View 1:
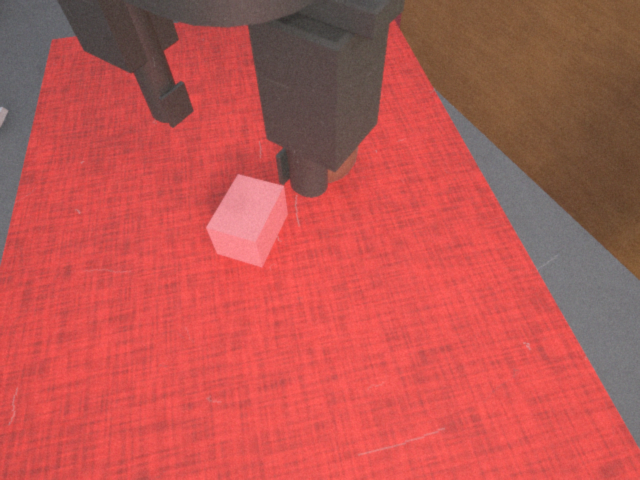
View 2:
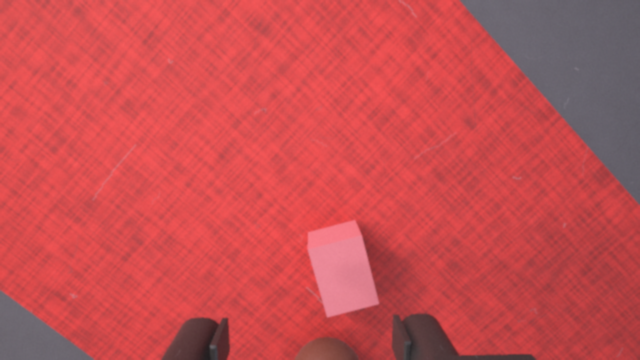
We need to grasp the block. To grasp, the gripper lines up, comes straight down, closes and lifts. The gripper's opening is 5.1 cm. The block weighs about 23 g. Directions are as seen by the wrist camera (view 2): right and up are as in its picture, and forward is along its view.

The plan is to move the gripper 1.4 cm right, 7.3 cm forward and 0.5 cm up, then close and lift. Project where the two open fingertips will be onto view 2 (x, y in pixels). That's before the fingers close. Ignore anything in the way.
(292, 261) and (388, 260)

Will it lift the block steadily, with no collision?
Yes
